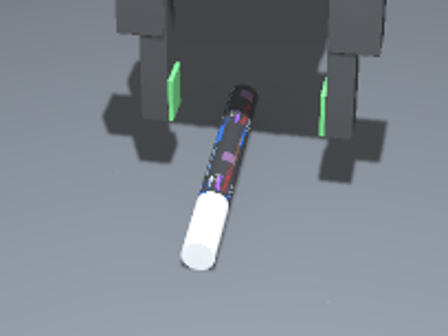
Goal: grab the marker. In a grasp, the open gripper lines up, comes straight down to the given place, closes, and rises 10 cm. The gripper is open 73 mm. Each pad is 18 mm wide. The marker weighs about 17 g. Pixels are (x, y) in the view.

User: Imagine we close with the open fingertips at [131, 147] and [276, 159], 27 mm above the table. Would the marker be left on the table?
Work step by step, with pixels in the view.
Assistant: Way in: clear.
Between the pads: nothing. They close 10 mm short of it.
Answer: Yes.
